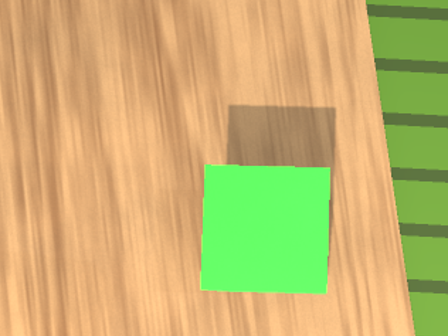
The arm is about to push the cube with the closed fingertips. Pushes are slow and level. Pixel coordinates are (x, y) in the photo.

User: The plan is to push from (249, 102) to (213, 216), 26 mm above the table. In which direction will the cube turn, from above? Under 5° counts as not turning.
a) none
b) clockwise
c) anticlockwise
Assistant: c
